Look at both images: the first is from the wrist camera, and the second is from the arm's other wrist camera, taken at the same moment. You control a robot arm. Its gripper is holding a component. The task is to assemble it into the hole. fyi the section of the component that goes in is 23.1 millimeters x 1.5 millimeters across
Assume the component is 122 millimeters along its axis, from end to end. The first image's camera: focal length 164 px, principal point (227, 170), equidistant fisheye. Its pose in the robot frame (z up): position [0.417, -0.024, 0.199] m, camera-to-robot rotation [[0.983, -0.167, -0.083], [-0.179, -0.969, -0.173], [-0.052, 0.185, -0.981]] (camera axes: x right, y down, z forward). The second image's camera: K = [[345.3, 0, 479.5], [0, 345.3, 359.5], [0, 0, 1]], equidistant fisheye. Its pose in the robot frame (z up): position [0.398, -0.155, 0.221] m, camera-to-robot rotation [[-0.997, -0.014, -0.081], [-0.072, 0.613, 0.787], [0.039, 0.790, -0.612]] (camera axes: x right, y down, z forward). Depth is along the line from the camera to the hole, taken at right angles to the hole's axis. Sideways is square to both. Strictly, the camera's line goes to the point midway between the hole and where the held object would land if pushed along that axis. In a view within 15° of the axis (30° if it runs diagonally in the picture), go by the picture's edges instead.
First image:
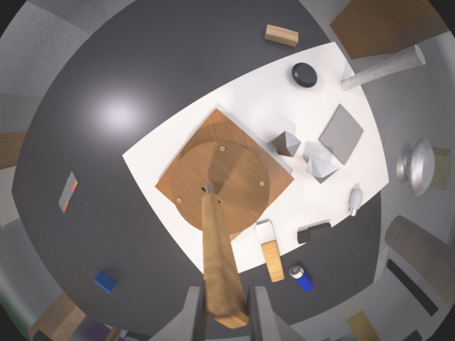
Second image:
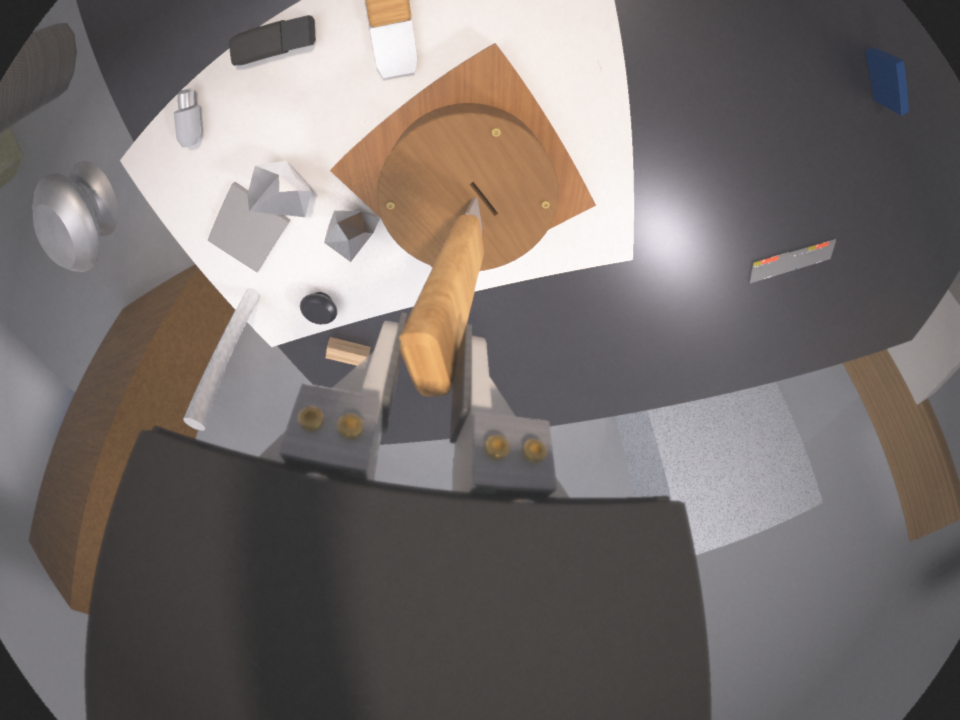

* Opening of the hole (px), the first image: (211, 195)
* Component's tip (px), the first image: (211, 188)
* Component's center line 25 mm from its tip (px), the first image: (212, 200)
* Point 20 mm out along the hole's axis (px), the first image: (207, 203)
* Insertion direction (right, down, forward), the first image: [0.05, -0.18, 0.98]
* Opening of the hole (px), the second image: (484, 199)
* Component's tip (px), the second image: (479, 213)
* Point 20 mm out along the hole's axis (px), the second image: (486, 216)
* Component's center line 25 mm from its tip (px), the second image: (473, 230)
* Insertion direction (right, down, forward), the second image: [-0.04, -0.79, 0.61]
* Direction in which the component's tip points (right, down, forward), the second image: [0.12, -0.68, 0.72]
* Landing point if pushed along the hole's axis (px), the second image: (479, 211)
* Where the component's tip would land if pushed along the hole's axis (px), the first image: (211, 187)

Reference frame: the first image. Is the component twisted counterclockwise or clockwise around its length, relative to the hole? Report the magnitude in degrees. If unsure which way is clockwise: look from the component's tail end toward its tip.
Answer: Clockwise, 26°

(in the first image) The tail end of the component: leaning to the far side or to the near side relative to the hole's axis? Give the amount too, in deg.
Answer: Far side, 1°

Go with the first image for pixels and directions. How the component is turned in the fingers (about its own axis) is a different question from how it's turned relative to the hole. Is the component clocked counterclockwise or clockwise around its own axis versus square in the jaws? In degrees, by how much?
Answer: Counterclockwise, 23°

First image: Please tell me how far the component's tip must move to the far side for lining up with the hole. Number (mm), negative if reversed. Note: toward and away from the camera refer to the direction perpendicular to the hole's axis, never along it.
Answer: +7.7

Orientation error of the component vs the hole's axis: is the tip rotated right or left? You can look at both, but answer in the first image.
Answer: Left

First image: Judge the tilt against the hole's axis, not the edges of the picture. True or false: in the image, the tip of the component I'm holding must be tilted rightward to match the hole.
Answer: True

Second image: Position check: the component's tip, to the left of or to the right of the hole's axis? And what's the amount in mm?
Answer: Left, 3.5 mm
